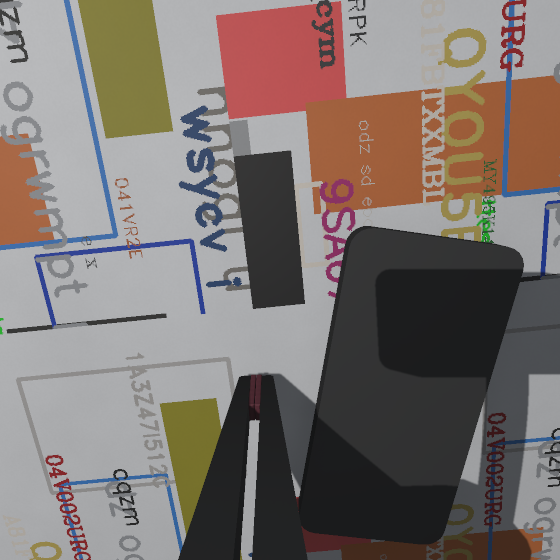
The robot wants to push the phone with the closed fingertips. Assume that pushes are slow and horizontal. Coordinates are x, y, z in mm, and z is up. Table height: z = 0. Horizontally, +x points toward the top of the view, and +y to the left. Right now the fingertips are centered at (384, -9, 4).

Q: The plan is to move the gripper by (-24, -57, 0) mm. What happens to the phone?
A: It slides, and turns counterclockwise by about 25° (seen from above).

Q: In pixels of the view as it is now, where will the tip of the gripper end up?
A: (390, 431)

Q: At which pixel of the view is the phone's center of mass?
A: (398, 398)

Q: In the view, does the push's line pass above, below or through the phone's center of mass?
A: Below it
